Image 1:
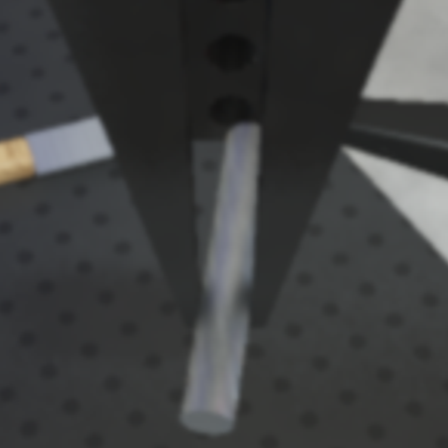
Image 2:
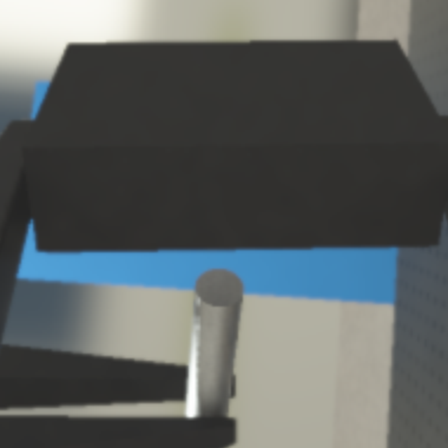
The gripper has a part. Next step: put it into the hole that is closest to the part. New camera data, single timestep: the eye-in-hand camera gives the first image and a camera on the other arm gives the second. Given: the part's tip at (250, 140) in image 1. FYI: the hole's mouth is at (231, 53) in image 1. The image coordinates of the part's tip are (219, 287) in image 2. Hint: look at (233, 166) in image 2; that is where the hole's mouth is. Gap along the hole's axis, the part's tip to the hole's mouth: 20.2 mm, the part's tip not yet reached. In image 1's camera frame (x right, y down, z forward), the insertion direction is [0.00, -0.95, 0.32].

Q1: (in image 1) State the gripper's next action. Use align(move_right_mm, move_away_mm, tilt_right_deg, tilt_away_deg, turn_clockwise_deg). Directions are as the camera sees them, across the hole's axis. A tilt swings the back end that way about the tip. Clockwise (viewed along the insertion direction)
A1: align(-3.2, 2.2, 7, 4, 0)
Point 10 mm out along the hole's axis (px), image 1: (231, 100)
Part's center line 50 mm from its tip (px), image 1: (209, 405)
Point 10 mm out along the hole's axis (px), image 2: (233, 221)
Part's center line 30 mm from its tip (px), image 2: (207, 401)
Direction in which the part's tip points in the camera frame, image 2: [0.08, -0.84, -0.54]
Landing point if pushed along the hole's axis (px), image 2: (218, 178)
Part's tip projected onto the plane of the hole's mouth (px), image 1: (249, 44)
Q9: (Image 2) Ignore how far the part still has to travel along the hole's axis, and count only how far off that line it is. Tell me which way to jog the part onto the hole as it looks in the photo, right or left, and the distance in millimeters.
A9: Right, 2.2 millimeters
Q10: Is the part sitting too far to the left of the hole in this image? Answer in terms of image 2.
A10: Yes
